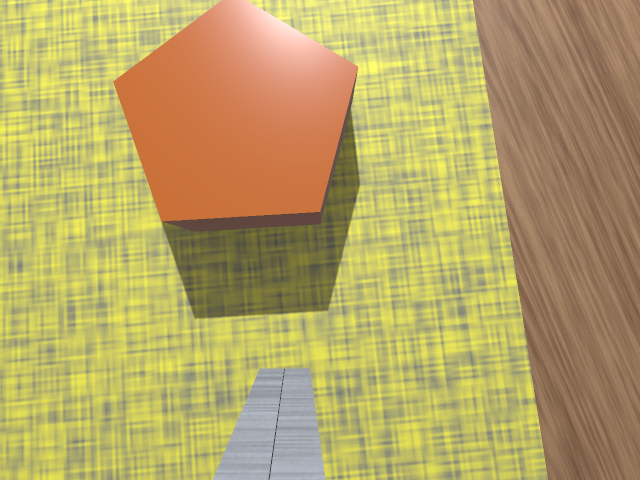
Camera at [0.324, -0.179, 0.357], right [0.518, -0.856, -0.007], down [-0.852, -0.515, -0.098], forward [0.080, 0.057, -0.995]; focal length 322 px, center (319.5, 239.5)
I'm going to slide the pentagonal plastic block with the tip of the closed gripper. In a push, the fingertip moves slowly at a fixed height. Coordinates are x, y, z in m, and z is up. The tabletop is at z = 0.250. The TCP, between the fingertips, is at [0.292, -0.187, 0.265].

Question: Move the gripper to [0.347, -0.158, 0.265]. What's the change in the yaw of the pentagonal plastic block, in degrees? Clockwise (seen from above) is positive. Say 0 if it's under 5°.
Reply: -16

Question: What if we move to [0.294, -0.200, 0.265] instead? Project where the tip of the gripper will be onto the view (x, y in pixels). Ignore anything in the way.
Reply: [331, 404]

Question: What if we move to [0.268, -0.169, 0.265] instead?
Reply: [185, 426]
